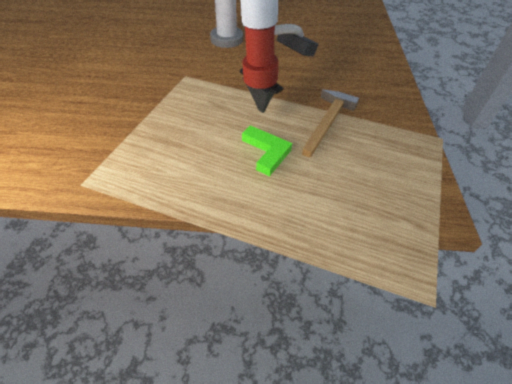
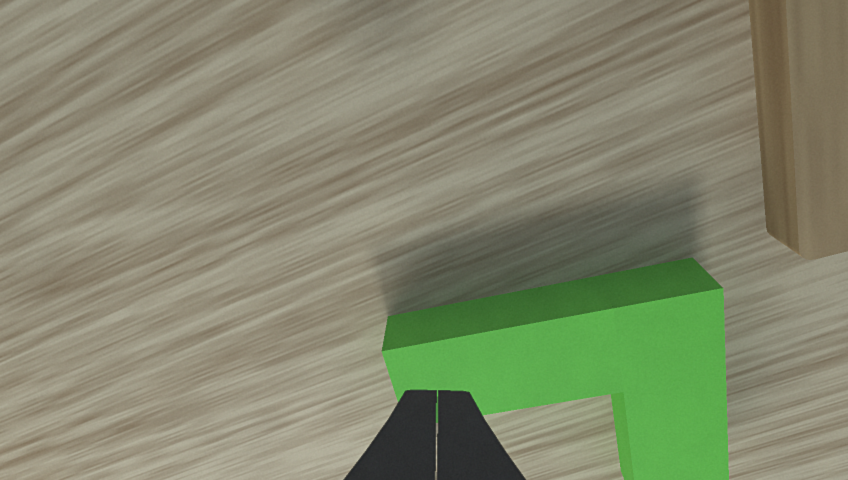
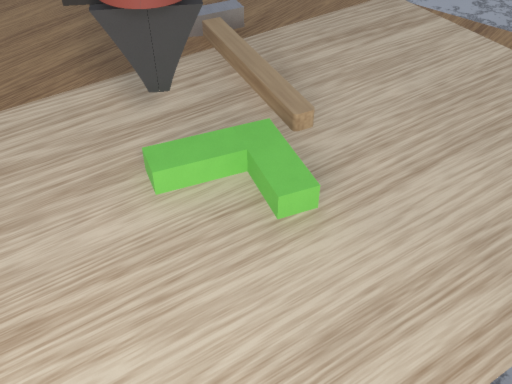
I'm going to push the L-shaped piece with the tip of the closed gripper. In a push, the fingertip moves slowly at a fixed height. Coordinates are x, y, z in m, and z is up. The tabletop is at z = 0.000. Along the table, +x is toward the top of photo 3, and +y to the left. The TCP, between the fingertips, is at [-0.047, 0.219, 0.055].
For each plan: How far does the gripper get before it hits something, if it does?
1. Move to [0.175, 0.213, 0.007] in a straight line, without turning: About 0.196 m
